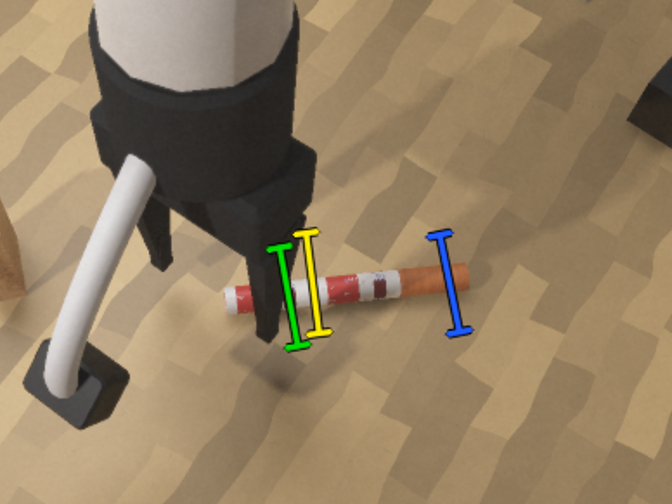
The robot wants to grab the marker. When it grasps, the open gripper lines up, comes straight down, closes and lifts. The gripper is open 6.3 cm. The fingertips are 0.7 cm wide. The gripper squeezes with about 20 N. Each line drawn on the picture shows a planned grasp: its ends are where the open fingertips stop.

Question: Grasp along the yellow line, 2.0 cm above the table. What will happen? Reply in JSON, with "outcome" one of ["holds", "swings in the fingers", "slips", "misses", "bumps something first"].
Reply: {"outcome": "misses"}
